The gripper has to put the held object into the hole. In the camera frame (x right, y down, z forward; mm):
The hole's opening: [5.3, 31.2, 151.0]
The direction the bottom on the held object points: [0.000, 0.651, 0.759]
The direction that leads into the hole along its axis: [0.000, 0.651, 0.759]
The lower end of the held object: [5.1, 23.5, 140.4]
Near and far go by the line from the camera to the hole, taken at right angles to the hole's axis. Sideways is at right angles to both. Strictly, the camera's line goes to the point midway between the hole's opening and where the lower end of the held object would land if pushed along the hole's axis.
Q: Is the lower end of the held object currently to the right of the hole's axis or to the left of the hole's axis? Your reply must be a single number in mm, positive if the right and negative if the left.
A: -0.2

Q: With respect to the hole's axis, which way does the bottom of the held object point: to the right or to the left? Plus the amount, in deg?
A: 0.0°

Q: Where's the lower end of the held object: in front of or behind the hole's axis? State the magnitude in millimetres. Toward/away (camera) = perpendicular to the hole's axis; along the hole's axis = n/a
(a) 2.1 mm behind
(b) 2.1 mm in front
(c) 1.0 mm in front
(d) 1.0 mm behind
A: c
